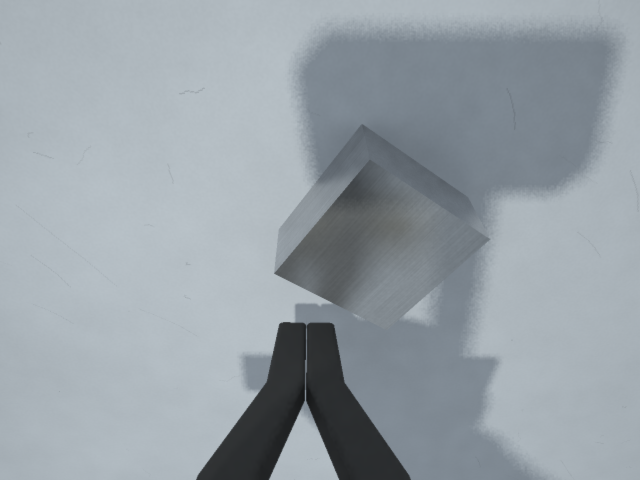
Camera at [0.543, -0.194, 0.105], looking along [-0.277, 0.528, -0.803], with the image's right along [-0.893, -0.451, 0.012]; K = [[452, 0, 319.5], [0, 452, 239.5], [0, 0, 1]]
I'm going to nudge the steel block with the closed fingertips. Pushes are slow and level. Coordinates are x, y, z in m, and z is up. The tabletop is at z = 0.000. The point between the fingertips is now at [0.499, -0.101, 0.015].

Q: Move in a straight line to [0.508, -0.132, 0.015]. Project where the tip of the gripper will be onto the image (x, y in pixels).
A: [328, 251]

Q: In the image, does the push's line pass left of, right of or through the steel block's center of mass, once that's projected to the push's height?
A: Left of it

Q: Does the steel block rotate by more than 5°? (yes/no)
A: yes
